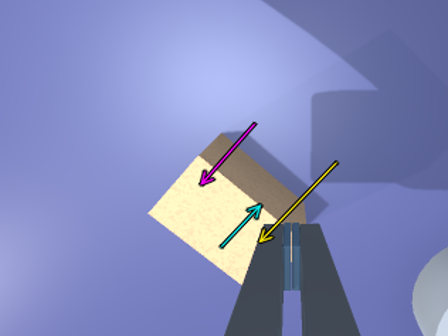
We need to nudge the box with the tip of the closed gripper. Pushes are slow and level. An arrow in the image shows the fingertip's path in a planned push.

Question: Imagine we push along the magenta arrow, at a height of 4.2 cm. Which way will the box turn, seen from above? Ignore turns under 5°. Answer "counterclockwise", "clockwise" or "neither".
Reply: counterclockwise
